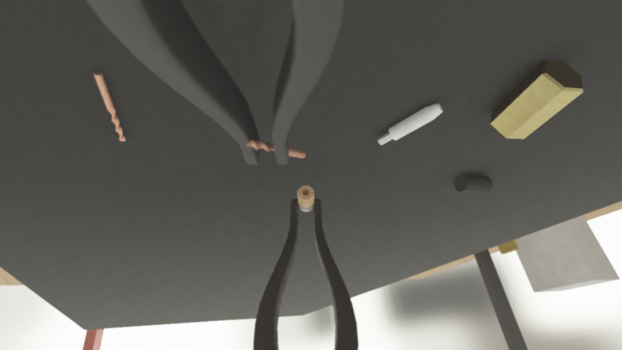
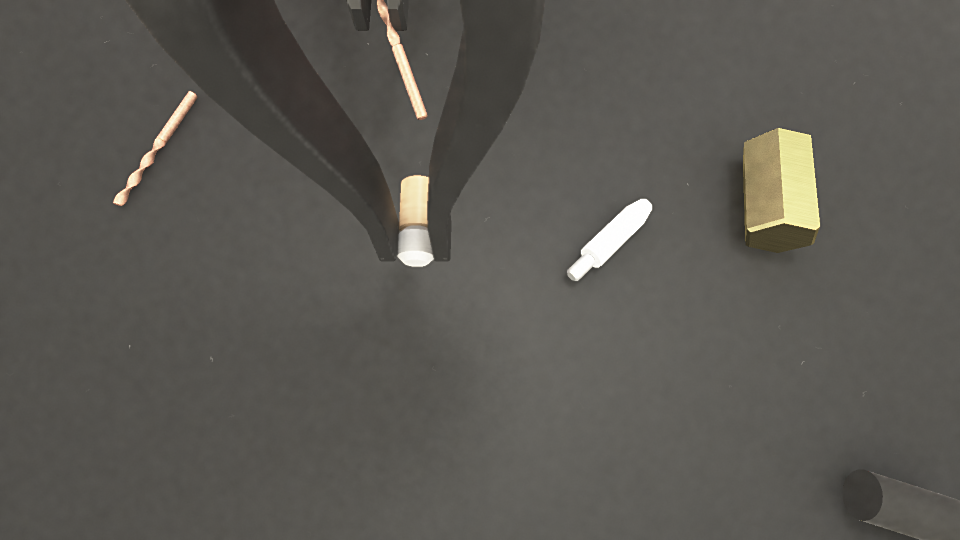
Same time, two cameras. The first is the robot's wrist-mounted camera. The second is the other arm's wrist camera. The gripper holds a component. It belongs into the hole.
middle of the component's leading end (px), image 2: (422, 118)
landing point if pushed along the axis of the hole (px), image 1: (303, 177)
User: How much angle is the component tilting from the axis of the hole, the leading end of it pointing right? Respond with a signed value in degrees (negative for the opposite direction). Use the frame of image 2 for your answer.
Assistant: +23
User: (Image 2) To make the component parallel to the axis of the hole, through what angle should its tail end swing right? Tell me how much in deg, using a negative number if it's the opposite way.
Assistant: +23
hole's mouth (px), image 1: (305, 192)
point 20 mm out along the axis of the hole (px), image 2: (421, 122)
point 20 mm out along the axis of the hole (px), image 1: (305, 178)
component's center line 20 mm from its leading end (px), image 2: (400, 57)
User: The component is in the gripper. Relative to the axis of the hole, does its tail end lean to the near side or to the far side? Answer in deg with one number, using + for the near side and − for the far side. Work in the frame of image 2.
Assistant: +20
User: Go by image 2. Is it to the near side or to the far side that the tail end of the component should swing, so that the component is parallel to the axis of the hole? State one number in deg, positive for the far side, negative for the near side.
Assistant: +20
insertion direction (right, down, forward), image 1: [0.00, 0.41, 0.91]
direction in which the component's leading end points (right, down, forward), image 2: [0.34, 0.94, 0.11]
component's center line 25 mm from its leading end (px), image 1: (282, 150)
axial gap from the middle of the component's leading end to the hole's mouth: 28.2 mm
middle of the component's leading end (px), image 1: (302, 155)
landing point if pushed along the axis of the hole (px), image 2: (419, 198)
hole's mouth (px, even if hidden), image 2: (419, 183)
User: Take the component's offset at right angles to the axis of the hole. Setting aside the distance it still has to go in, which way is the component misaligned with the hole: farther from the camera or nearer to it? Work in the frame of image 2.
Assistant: Farther
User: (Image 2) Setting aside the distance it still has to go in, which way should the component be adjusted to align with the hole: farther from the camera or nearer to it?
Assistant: Nearer
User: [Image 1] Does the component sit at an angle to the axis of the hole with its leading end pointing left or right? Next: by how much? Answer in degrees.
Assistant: 21° right
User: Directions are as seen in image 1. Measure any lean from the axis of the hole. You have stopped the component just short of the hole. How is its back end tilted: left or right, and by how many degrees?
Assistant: Left, 21°
